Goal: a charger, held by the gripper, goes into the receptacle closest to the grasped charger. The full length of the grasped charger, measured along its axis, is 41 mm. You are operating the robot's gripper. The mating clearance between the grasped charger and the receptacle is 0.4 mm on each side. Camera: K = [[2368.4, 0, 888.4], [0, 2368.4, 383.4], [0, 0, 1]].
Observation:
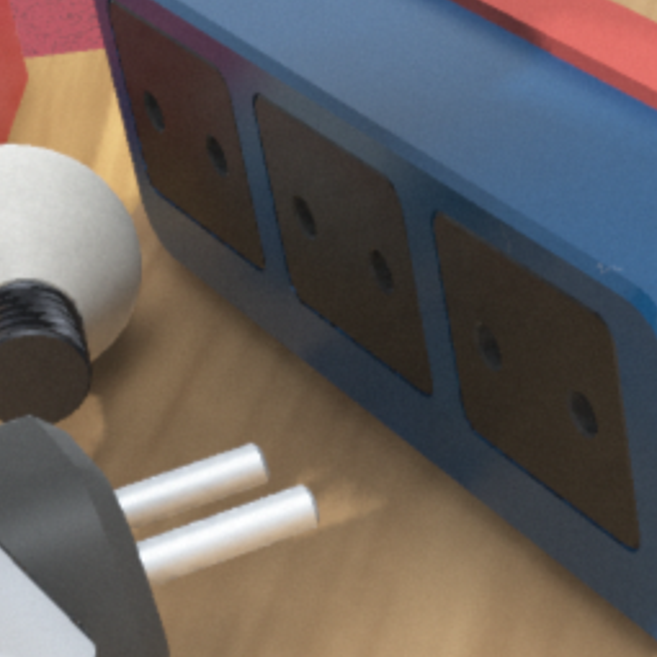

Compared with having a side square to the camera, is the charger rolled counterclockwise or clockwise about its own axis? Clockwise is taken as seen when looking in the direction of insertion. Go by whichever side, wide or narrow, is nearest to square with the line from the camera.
Clockwise
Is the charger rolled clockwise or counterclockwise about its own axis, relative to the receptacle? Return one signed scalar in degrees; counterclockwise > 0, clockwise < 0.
15
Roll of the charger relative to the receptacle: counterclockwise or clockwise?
Counterclockwise
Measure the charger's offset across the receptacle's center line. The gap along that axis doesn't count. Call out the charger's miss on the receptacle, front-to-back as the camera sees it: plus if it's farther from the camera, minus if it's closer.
-2.5 mm
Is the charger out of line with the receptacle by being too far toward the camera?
Yes
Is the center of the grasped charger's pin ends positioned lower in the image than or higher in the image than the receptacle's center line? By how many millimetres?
0.2 mm higher
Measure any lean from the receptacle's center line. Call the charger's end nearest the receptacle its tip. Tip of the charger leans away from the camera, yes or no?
No
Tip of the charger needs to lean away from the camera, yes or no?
Yes
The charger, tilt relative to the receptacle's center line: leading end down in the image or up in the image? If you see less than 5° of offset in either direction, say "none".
none
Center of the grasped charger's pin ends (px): [287, 482]
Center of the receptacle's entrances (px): [533, 379]
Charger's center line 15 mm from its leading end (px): [140, 534]
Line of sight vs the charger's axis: 80°
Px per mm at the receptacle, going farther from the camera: 3.8
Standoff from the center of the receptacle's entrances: 30.1 mm
